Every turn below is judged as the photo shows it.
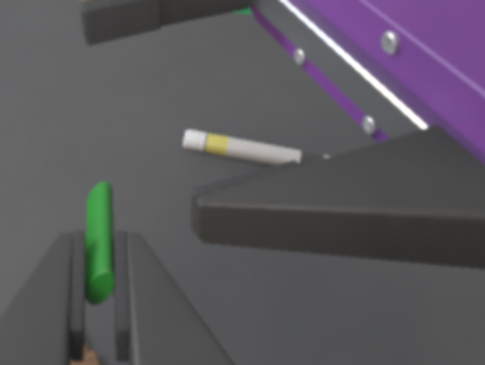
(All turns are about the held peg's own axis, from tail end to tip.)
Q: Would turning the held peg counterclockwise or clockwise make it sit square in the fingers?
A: Counterclockwise
